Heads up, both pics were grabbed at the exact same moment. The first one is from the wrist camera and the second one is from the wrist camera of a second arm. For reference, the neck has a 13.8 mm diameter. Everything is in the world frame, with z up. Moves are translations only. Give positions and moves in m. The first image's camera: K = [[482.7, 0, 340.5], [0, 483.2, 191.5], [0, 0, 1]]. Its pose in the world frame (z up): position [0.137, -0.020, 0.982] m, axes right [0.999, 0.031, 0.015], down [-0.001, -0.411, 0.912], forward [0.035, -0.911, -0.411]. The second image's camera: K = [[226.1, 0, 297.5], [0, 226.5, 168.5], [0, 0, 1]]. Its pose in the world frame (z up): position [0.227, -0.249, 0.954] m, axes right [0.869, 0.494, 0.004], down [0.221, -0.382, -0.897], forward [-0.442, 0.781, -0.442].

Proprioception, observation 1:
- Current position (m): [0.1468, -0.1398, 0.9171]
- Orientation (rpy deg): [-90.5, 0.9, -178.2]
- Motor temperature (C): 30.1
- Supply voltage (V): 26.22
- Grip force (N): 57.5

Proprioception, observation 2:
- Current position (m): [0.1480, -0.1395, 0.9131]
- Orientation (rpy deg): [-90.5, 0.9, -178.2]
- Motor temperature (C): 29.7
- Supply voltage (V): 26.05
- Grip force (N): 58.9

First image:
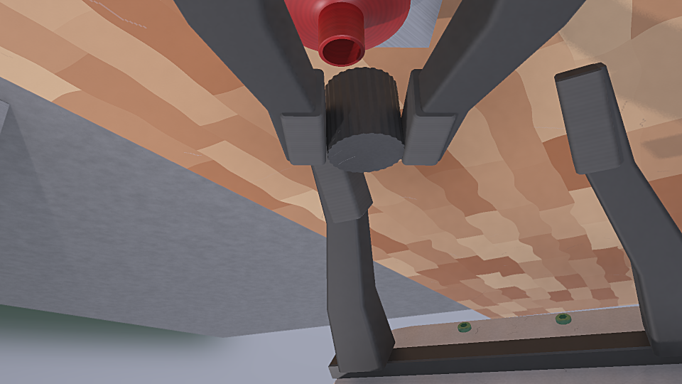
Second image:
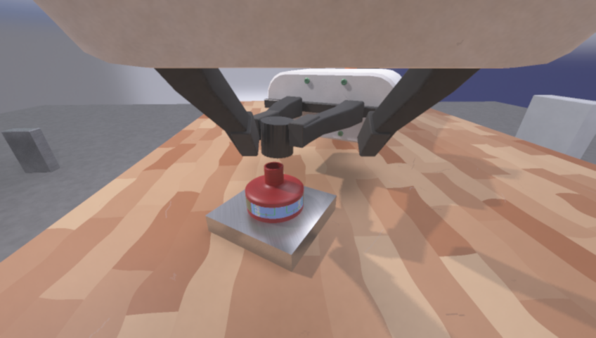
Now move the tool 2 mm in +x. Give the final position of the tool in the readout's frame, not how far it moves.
[0.1500, -0.1395, 0.9131]
